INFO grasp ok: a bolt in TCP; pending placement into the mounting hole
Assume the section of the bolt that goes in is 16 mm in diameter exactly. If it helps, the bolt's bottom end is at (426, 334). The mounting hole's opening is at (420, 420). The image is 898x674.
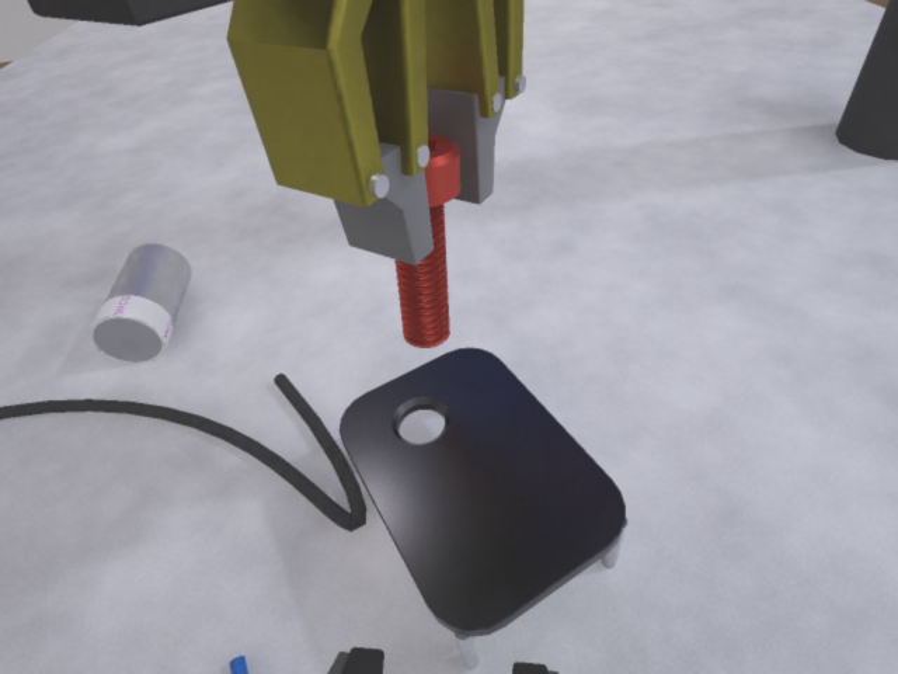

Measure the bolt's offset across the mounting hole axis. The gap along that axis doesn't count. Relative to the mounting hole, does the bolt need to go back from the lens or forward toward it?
Forward toward the lens, 11.4 mm.

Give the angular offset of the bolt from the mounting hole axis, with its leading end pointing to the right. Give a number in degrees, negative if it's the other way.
-5

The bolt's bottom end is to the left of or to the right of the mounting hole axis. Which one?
right

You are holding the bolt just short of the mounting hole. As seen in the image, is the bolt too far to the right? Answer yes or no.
Yes

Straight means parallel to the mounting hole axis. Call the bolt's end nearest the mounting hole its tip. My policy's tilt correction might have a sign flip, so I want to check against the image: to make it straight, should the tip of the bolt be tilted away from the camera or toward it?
The tip should be tilted away from the camera.

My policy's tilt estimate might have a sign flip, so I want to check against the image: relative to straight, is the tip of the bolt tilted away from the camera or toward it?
The tip is tilted toward the camera.
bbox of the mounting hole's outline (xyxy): [396, 400, 444, 440]
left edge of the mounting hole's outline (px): (397, 425)
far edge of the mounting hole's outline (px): (417, 401)
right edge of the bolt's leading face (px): (448, 331)
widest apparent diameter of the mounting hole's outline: 48 px
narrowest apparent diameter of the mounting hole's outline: 38 px
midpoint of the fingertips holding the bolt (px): (425, 217)
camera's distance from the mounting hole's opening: 18.8 cm
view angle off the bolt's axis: 52°
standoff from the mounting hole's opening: 29.6 mm
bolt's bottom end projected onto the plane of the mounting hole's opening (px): (437, 390)
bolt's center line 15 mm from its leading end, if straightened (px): (420, 300)
